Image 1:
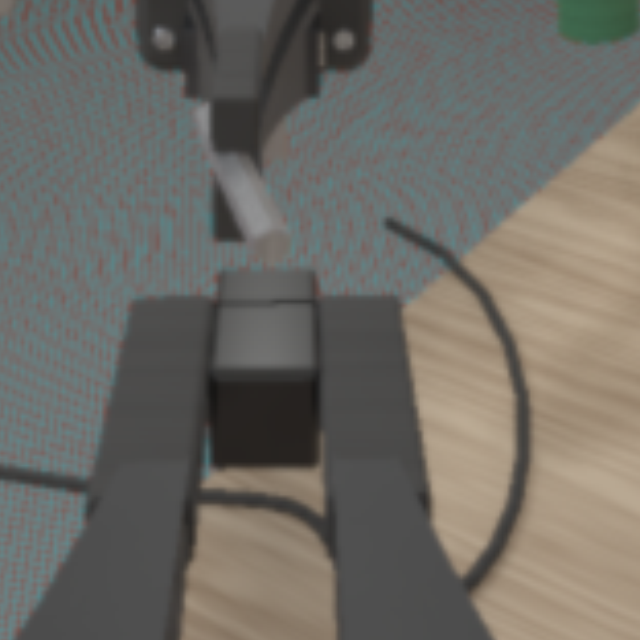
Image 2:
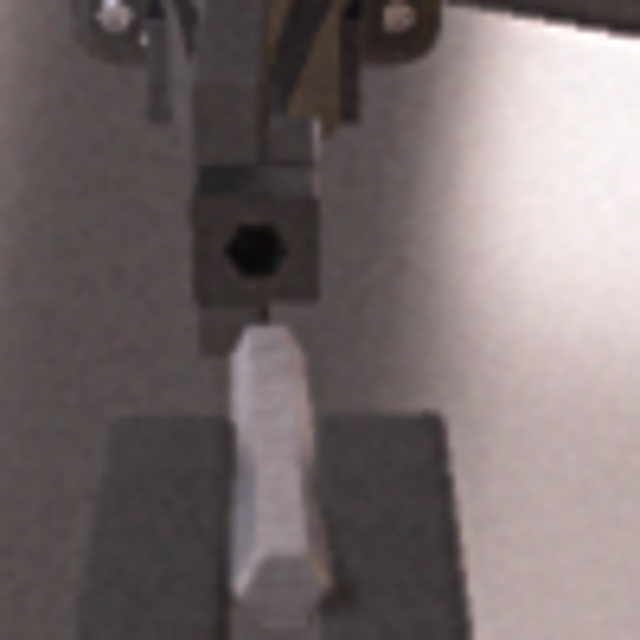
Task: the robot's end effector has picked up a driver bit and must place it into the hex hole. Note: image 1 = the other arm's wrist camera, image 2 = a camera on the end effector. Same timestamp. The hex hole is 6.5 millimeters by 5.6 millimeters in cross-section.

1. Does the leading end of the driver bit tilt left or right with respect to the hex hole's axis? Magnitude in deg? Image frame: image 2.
1 deg left

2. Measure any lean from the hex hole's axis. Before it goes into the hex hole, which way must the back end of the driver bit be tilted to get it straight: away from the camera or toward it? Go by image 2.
The back end must be tilted 12° away from the camera.

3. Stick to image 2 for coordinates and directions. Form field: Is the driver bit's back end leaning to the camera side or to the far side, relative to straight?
The back end leans 12° to the camera side.

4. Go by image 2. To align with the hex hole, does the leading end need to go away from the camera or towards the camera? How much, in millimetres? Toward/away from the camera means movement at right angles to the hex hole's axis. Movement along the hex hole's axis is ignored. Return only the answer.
0.2 mm towards
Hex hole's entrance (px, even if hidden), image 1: (268, 314)
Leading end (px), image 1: (272, 246)
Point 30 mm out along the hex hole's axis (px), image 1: (271, 213)
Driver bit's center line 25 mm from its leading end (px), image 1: (241, 183)
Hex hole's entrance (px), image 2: (256, 251)
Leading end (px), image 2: (267, 353)
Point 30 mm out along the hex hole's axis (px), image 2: (248, 391)
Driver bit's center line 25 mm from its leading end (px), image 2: (273, 434)
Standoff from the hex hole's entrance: 22.2 mm
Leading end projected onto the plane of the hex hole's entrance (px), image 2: (271, 253)
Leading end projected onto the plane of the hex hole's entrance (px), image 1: (270, 325)

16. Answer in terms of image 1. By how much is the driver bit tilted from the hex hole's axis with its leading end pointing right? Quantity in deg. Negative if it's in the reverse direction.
12

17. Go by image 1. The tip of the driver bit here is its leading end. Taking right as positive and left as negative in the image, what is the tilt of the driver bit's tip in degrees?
12°
